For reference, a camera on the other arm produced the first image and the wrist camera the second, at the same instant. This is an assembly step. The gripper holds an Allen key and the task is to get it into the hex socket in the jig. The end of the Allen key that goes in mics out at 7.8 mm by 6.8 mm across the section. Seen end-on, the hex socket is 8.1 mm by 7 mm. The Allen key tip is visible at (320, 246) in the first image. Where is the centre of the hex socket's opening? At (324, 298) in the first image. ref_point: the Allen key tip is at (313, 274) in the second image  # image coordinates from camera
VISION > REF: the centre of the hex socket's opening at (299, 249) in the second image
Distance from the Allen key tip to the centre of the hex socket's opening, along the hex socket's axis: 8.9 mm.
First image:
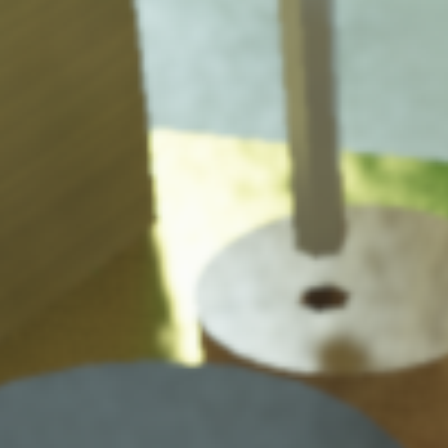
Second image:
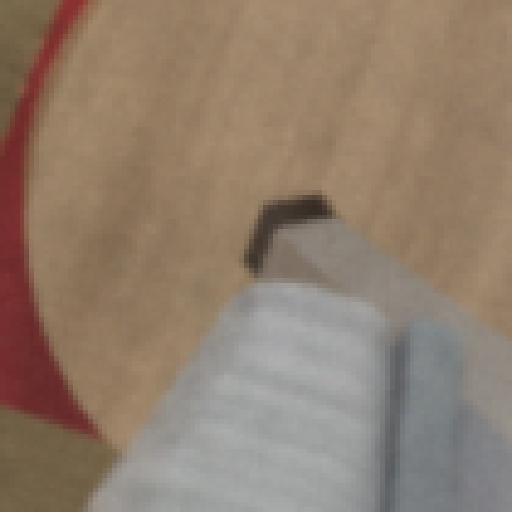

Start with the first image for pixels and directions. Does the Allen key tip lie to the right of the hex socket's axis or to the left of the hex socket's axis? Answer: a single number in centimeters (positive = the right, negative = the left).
-0.01
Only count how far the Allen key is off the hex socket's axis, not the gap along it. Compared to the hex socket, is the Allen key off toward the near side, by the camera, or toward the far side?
Toward the near side, 0.7 mm.
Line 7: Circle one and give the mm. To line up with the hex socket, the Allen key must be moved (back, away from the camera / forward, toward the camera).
Back, away from the camera, 0.7 mm
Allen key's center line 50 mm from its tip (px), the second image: (457, 411)
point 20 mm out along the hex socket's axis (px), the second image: (340, 285)
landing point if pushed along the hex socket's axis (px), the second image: (296, 258)
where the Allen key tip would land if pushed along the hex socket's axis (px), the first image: (323, 300)
